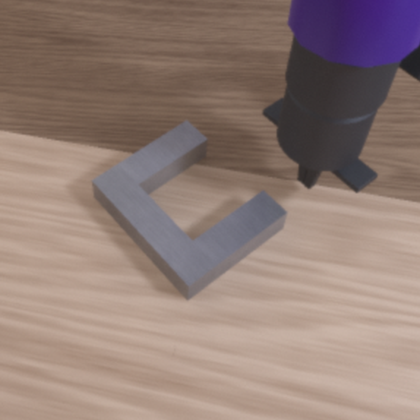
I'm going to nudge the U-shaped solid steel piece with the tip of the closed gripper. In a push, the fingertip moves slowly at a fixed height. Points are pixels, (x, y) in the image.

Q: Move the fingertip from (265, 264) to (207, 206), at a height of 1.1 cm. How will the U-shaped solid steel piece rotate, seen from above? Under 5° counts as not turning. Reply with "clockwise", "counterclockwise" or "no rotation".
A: counterclockwise
